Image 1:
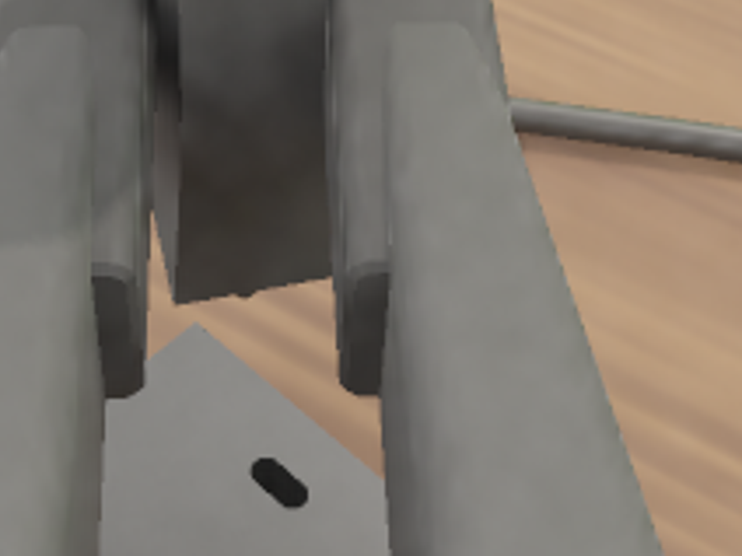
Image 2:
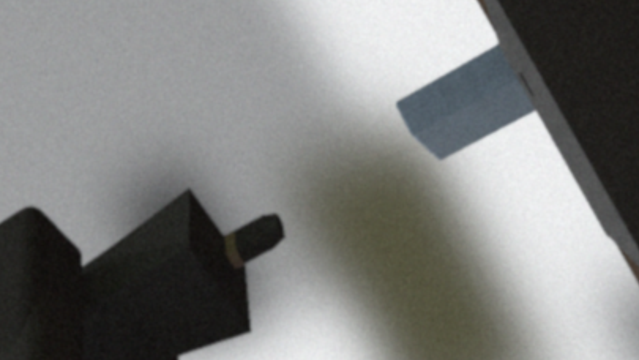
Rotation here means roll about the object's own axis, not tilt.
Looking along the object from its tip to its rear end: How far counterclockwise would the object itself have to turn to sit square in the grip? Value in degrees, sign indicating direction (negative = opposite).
12
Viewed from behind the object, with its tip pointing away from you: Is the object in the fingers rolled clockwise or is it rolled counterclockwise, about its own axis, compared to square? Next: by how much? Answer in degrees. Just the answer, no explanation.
counterclockwise, 12 degrees
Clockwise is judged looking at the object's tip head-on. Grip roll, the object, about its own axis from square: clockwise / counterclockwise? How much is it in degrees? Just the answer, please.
clockwise, 12 degrees
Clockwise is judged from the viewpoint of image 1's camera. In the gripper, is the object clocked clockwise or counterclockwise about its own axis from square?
counterclockwise
